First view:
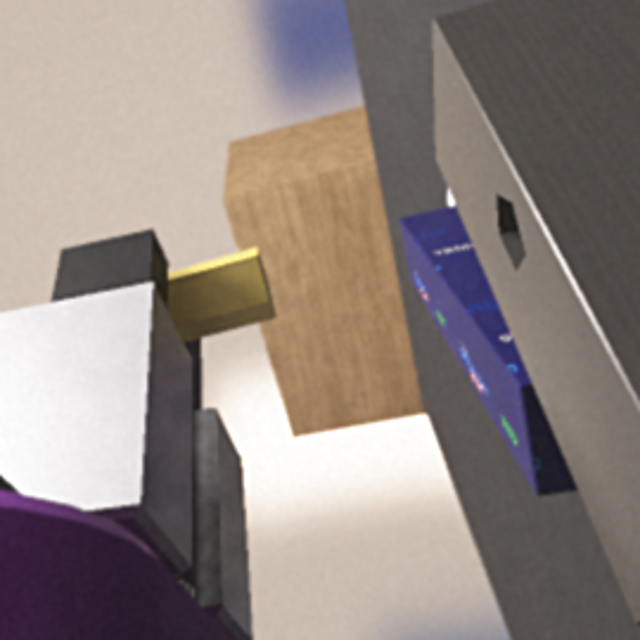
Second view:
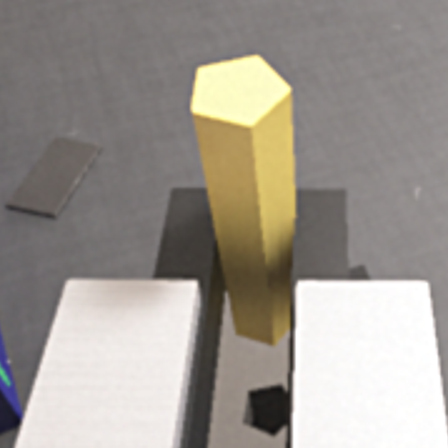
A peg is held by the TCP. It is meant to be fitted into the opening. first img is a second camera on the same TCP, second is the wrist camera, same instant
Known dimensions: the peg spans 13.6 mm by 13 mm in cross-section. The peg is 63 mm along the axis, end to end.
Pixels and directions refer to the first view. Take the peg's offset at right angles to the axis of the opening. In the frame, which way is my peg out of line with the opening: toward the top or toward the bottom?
top
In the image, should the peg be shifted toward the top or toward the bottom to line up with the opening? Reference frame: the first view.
Toward the bottom
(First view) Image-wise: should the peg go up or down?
Down
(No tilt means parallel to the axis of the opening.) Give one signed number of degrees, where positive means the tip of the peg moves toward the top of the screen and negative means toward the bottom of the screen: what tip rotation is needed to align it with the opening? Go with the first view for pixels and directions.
-3
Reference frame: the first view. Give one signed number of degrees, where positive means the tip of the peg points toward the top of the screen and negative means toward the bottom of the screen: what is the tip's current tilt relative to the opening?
3
